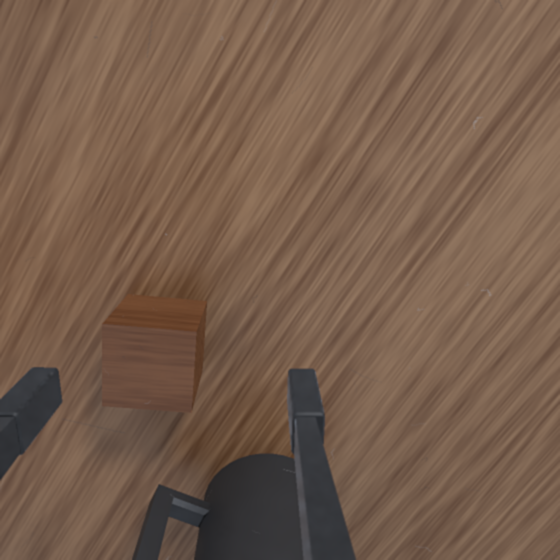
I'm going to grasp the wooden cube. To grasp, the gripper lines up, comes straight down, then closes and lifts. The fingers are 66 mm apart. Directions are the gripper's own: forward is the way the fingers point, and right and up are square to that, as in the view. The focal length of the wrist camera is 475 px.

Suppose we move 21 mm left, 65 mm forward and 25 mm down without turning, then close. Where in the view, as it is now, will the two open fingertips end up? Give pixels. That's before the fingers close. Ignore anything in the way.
[79, 360] and [231, 361]

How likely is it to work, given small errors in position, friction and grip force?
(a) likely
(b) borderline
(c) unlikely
a
